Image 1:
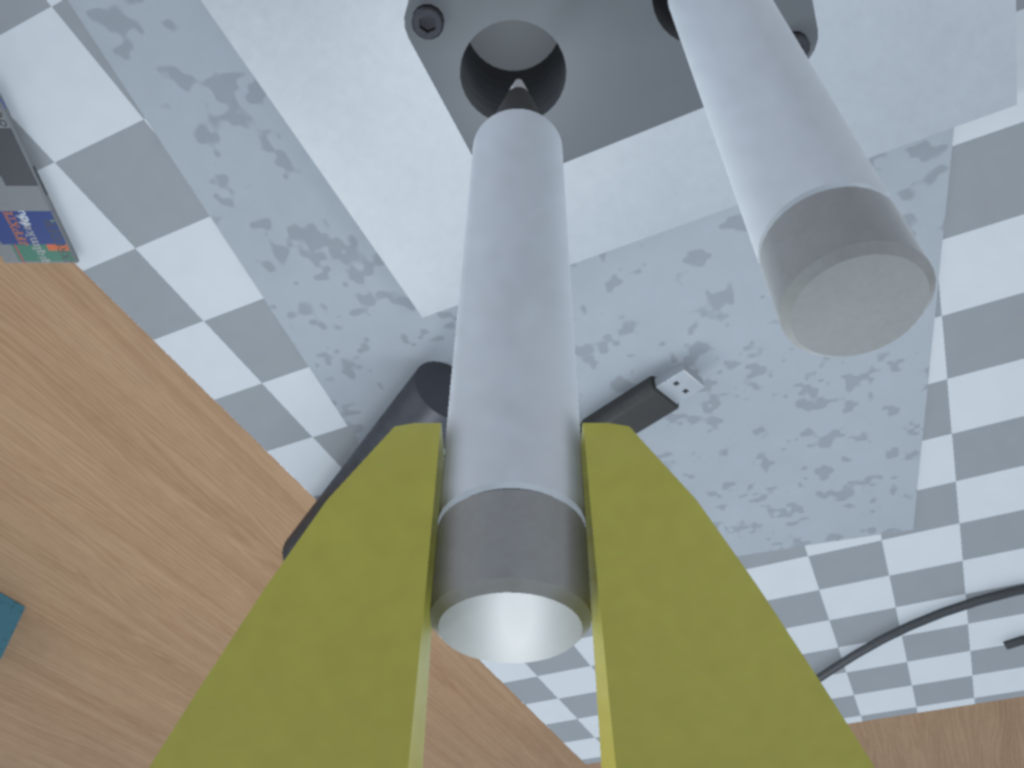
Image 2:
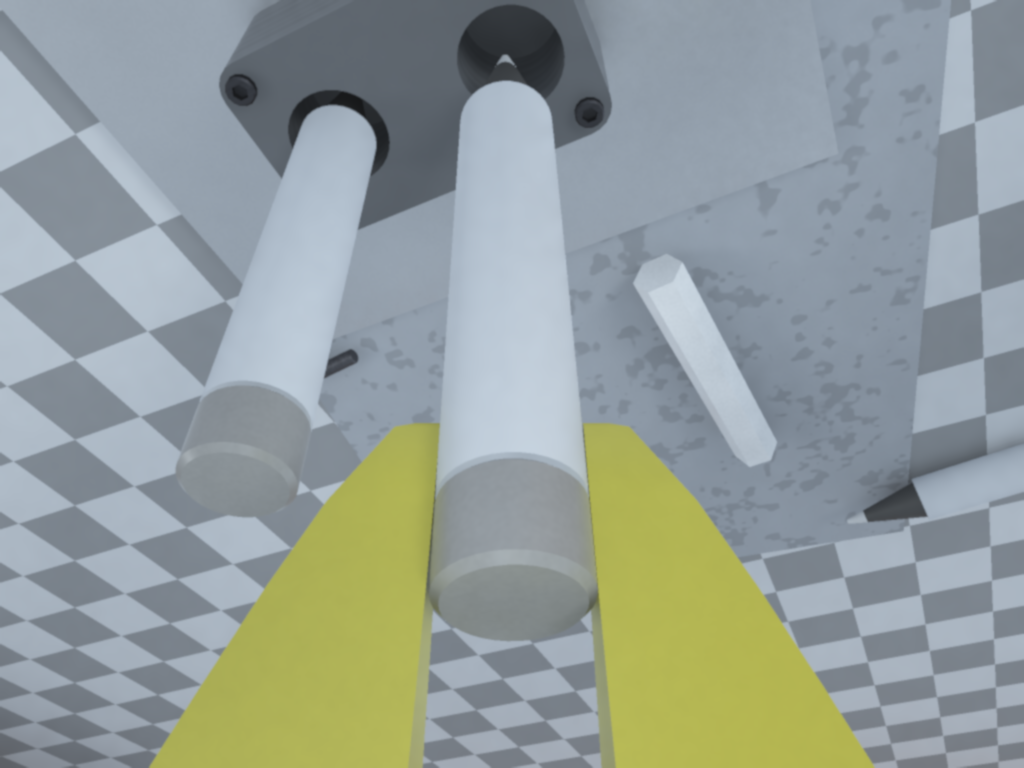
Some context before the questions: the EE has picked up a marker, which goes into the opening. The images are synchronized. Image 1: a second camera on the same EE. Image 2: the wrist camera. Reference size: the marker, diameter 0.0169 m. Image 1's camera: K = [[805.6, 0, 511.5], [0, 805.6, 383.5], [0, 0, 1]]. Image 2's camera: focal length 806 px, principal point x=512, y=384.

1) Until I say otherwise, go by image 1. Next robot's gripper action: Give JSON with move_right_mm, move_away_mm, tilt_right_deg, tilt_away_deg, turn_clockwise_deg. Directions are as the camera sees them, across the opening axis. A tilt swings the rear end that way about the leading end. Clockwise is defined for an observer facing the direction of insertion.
{"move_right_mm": -1.2, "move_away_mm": -1.1, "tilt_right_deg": 1, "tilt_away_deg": 0, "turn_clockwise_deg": 0}
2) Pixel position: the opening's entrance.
x=513, y=74
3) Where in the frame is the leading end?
x=518, y=83
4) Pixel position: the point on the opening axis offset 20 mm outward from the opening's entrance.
x=512, y=119
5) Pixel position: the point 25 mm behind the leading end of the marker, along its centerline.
x=517, y=141
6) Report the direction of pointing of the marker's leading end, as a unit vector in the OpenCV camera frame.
[0.01, -0.71, 0.70]
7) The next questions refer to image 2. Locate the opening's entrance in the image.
x=510, y=60
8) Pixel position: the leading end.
x=505, y=58
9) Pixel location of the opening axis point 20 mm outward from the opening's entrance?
x=511, y=104
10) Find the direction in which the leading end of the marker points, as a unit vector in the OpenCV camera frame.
[-0.01, -0.71, 0.70]
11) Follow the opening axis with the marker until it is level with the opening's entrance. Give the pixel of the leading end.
x=505, y=55
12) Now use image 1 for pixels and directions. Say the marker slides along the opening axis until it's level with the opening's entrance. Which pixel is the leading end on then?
x=518, y=79
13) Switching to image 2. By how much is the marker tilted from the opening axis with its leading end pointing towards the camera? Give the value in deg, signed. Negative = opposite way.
0
